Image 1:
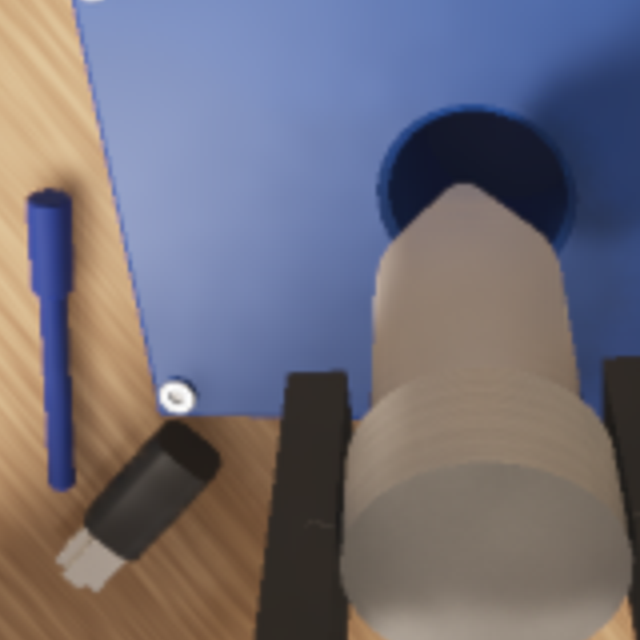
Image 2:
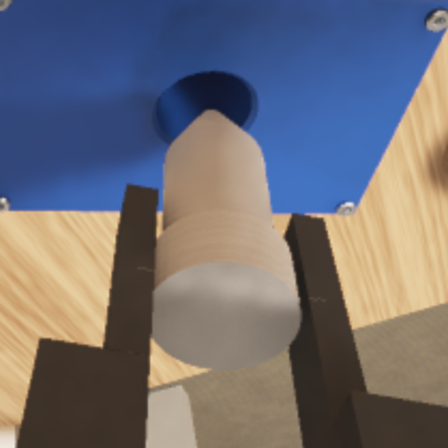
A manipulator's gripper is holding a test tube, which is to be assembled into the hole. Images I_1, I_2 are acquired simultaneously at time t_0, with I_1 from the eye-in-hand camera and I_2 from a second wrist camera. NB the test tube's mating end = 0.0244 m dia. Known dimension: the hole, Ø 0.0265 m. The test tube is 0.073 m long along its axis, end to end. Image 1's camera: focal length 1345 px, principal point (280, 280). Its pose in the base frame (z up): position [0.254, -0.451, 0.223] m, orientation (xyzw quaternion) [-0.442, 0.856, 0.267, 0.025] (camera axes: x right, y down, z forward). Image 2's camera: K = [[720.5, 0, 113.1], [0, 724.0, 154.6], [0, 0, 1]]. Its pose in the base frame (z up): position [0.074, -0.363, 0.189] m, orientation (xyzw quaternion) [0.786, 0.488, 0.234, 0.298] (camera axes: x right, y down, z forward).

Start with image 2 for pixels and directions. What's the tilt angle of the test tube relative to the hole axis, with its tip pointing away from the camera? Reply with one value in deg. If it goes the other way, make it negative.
12

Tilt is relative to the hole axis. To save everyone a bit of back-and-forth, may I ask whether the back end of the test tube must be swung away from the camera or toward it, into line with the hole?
Away

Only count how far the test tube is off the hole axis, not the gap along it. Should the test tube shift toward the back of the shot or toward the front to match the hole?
Toward the front

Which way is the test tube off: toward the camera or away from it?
Away from the camera, 1.0 mm.

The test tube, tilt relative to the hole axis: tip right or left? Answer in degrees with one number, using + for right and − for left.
6
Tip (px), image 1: (463, 201)
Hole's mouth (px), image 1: (474, 199)
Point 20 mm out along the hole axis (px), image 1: (451, 257)
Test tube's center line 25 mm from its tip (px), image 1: (469, 300)
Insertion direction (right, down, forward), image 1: [0.28, -0.44, 0.86]
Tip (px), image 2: (211, 119)
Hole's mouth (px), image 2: (205, 113)
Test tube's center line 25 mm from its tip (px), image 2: (214, 172)
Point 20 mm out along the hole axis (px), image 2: (218, 165)
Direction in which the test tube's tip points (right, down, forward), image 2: [0.08, -0.56, 0.82]
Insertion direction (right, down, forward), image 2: [-0.08, -0.70, 0.71]
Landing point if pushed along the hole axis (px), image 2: (209, 114)
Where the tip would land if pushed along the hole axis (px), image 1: (465, 196)

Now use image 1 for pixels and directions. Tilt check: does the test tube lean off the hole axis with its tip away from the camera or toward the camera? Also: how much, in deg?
4 deg toward

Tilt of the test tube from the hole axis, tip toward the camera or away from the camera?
Toward
